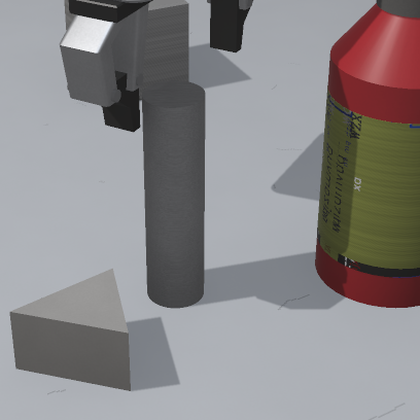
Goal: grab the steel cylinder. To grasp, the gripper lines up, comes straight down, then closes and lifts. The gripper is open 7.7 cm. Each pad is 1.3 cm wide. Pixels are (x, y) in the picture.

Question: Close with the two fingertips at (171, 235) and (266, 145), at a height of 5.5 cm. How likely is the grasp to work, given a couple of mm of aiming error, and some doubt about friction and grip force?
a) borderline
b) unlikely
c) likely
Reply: b
